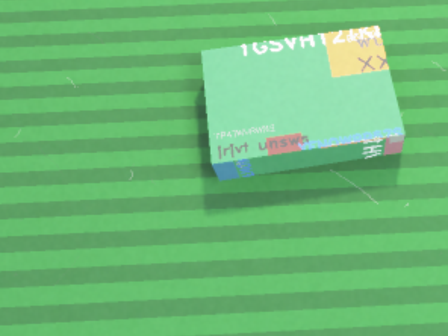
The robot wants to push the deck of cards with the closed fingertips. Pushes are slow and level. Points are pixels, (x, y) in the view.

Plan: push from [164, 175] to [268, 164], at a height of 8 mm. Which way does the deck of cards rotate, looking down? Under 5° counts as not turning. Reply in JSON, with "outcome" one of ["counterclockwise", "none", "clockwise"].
{"outcome": "counterclockwise"}
